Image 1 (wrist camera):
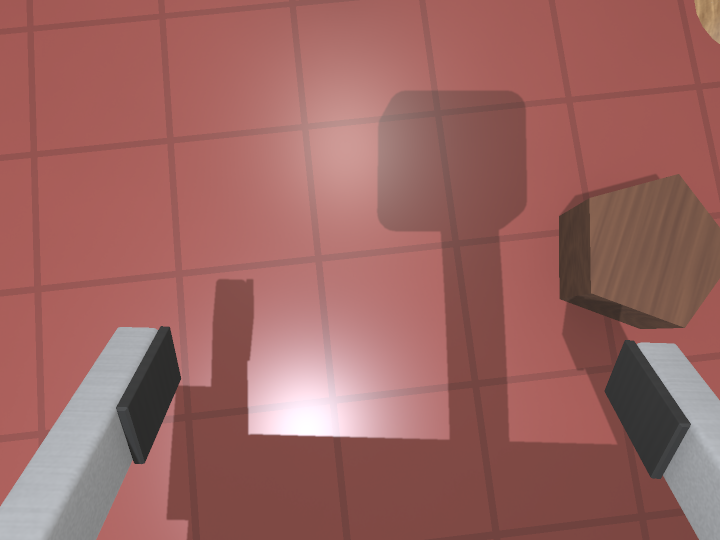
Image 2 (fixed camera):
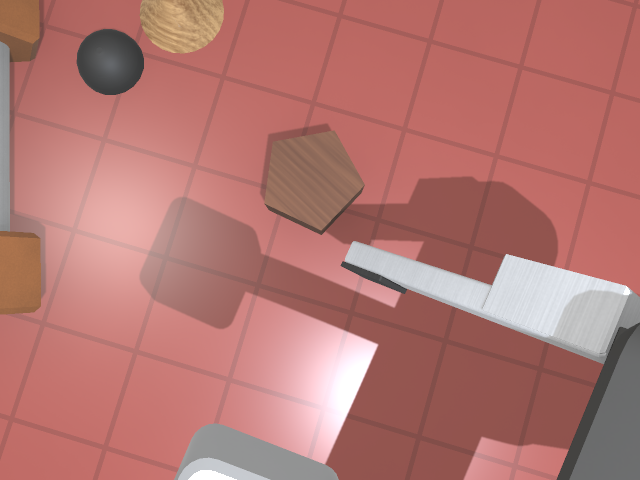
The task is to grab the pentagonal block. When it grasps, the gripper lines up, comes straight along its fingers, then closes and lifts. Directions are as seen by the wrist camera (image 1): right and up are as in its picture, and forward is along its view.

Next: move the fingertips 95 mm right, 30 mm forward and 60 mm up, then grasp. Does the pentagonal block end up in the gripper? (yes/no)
no
